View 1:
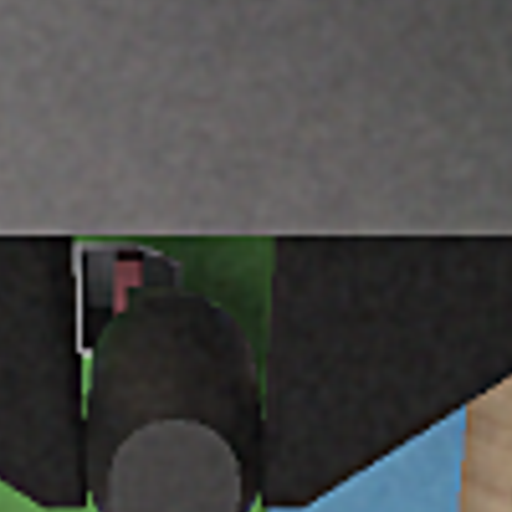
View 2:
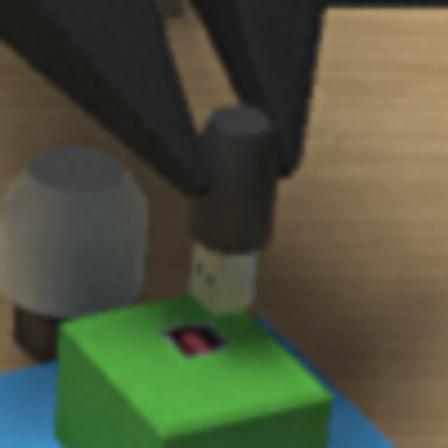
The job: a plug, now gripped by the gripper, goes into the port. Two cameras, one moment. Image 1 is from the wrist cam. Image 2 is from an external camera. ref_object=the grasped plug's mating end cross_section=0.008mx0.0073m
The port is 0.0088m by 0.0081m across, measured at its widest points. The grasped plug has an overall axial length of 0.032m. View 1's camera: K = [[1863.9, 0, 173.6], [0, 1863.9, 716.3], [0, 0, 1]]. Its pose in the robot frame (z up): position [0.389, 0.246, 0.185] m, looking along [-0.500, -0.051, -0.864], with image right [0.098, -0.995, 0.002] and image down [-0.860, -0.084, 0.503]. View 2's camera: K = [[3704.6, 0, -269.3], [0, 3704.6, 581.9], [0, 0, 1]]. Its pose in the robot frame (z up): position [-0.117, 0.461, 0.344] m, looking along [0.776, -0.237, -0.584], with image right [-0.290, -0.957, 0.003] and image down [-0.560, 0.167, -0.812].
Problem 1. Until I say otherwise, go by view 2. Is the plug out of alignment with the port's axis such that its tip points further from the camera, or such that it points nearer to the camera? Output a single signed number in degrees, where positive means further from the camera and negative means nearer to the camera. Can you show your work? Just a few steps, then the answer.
Tip at (222, 300)
30 mm back along its center line: (238, 132)
If it were straight, that would be at (238, 132)
The difference has a component of 0.5 px further from the camera
At about 3.14 px/mm, that's 0.5 / 3.14 = 0.2 mm
Its tail end leans asin(0.2 / 30) = 0° that way
=> 0
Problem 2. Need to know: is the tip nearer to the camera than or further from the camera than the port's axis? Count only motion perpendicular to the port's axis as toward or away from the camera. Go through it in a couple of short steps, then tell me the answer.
View 2: tip at (222, 300), port at (196, 339)
View 1: tip at (172, 334), port at (128, 300)
Let g be the gap along the axis, d the offset away from view 2's camera, and s the offset to the right in view 2
s ≈ 3.5 mm
In view 2 it looks 6.4 mm out along the axis: 0.85 g + 0.53 d = 6.4
In view 1 it looks 2.4 mm out along the axis: 0.3 g - 0.85 d + 0.43 s = 2.4
Solving: g = 6.7 mm, d = 1.3 mm
=> Further
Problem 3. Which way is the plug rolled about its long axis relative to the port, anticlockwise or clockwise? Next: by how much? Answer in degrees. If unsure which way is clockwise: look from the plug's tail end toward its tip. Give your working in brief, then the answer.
Across its tip, its midline runs from (202, 305) to (242, 296)
Matched to the port, that would run from (202, 305) to (242, 296)
So it's rolled about 0°
=> 0 degrees
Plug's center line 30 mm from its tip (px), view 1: (174, 477)
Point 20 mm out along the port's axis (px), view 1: (123, 383)
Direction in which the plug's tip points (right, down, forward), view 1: [-0.01, -0.50, 0.87]
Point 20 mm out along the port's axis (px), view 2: (206, 230)
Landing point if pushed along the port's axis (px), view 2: (219, 336)
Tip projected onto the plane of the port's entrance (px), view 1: (172, 308)
